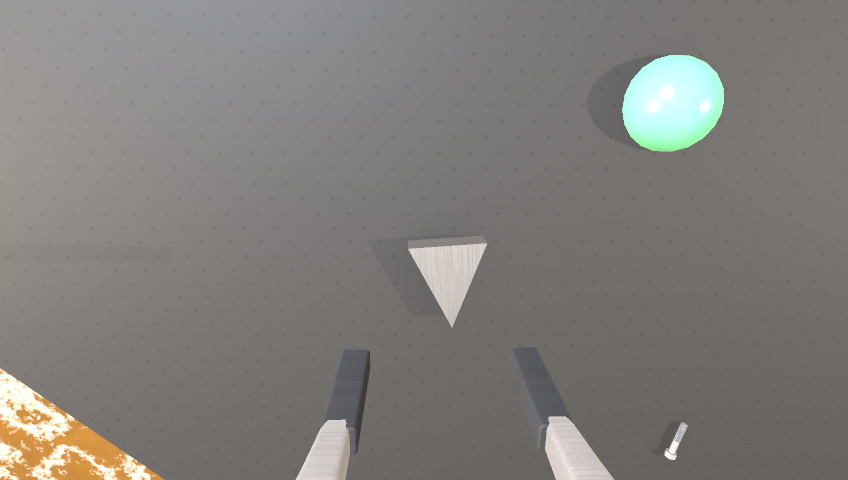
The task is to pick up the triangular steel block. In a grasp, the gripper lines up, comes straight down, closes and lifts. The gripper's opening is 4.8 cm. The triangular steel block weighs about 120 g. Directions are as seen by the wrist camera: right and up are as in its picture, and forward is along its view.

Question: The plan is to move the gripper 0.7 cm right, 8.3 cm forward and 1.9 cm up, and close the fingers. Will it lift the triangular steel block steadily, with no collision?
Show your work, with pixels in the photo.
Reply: Open fingertips: [402, 283] and [493, 282]
Their height above the table: 2.1 cm
Way in: clear.
Between the pads: nothing. They close 0.7 cm short of it.
Answer: No.
